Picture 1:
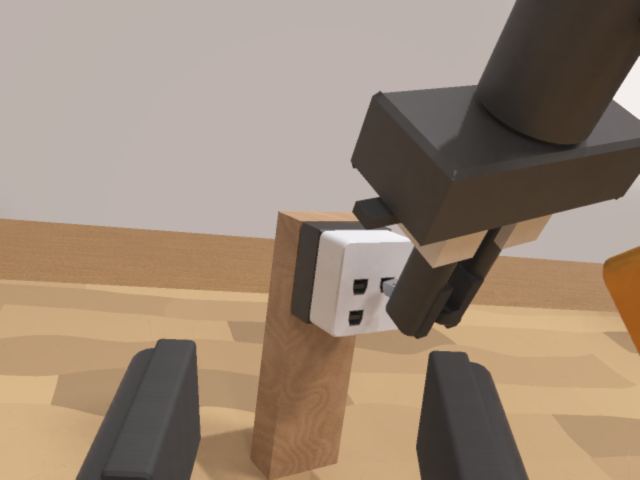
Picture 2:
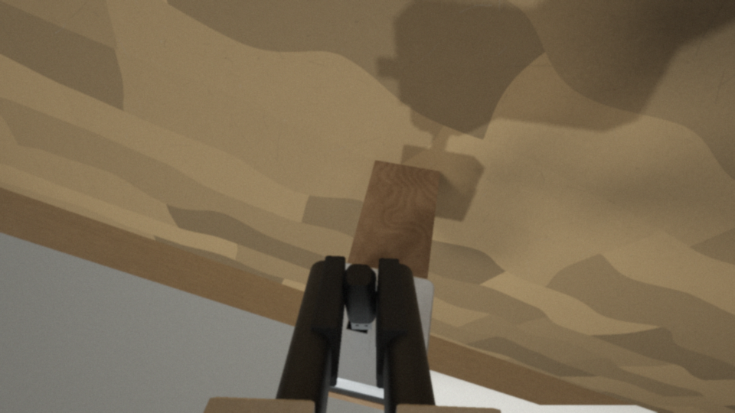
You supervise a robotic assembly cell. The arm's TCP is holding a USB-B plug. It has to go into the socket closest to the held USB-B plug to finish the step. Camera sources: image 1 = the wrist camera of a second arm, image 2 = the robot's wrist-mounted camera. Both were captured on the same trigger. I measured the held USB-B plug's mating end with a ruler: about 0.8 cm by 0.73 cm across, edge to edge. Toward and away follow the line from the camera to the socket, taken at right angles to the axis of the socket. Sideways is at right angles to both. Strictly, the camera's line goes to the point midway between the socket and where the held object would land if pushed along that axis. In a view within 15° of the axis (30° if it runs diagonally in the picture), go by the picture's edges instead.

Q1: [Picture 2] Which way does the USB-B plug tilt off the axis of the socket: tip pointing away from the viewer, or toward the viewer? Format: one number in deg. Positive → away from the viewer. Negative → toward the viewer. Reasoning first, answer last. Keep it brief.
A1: Tip at (362, 320)
30 mm back along its center line: (360, 293)
If it were straight, that would be at (363, 293)
The difference has a component of 0.6 px away from the viewer
At about 2.88 px/mm, that's 0.6 / 2.88 = 0.2 mm
Its back end leans asin(0.2 / 30) = 0° that way
Answer: 0
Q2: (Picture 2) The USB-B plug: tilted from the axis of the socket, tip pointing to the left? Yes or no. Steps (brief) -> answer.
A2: Tip at (362, 320)
30 mm back along its center line: (360, 293)
If it were straight, that would be at (363, 293)
The difference has a component of 3.1 px to the left
At about 2.98 px/mm, that's 3.1 / 2.98 = 1.0 mm
Its back end leans asin(1.0 / 30) = 2° that way, so its tip points to the right
Answer: no
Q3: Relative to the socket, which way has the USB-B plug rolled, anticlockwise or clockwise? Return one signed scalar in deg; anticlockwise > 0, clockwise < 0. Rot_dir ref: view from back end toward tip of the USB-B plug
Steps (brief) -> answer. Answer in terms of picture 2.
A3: Across its tip, its midline runs from (352, 320) to (372, 320)
Matched to the socket, that would run from (352, 318) to (372, 322)
So it's rolled about 10° anticlockwise
Answer: 10
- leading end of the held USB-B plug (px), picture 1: (389, 286)
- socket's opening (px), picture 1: (386, 285)
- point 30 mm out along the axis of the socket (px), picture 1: (427, 304)
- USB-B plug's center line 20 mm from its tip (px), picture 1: (416, 299)
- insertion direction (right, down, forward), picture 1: [-0.55, -0.26, 0.80]
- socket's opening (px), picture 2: (358, 321)
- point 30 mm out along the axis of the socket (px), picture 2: (358, 296)
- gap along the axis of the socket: 3.7 mm
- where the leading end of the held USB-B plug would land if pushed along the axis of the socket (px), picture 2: (362, 323)
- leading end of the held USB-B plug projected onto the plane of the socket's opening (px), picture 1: (384, 284)
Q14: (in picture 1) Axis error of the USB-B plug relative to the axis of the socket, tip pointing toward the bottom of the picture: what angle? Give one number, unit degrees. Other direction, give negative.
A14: 1
